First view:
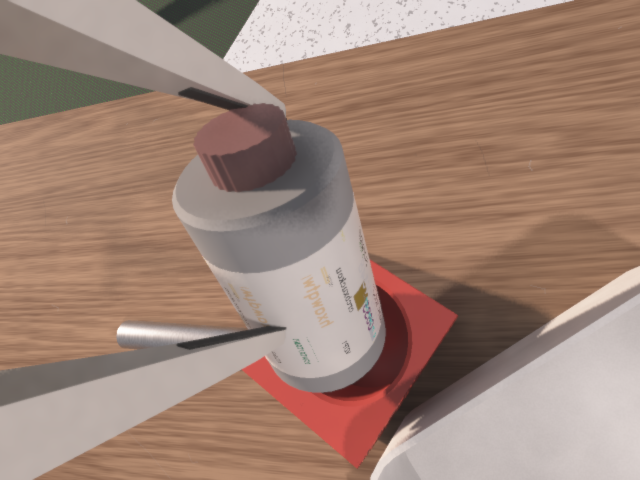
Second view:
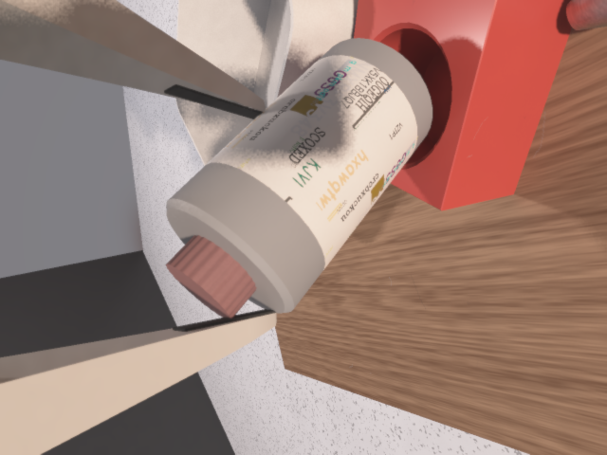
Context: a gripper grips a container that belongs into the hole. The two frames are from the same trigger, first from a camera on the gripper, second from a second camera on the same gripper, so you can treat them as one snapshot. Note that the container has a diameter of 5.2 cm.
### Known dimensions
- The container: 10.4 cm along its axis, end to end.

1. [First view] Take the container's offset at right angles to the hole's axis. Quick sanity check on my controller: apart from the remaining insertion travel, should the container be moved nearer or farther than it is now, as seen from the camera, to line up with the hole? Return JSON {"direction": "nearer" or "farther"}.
{"direction": "nearer"}

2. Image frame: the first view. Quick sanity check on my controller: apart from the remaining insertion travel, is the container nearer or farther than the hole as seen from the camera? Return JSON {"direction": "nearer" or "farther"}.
{"direction": "farther"}

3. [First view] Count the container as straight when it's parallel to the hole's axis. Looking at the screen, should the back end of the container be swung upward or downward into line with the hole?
downward

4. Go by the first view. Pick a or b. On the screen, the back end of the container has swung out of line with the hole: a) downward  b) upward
b

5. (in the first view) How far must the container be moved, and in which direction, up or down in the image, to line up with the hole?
1 mm down
